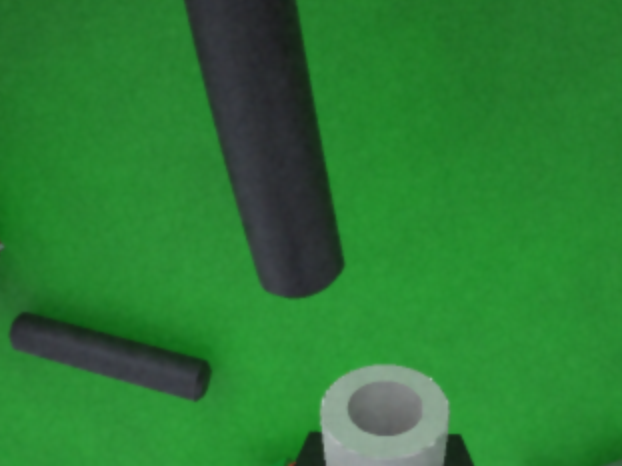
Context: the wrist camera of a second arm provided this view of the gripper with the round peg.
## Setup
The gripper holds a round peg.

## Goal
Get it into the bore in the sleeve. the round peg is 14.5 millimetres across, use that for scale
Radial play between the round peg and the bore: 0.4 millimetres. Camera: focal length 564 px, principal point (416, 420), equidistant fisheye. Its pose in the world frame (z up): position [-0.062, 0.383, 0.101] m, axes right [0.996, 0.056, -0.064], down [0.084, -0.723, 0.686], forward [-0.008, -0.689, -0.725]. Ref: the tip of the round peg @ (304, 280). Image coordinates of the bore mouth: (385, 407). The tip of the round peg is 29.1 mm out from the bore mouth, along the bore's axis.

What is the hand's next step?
Tilt the round peg's back end 8.1 degrees right, pivoting on its tip. Move the round peg 13.8 mm right and 2.4 mm toward the camera. Then push it straight in.
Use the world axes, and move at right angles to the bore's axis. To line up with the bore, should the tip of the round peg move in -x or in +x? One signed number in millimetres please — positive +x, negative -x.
14.0
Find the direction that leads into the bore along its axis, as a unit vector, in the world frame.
[0.00, -1.00, -0.07]
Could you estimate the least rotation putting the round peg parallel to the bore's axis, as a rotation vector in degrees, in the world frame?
[0, 1, -8]
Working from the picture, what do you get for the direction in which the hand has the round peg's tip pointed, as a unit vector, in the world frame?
[0.14, -0.99, -0.07]
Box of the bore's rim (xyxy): [347, 380, 423, 436]
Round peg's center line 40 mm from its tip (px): (249, 43)
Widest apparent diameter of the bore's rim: 76 px
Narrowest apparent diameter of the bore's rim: 55 px
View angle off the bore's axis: 43.5 degrees
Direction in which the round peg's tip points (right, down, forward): [0.09, 0.68, 0.73]
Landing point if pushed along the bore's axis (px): (316, 401)
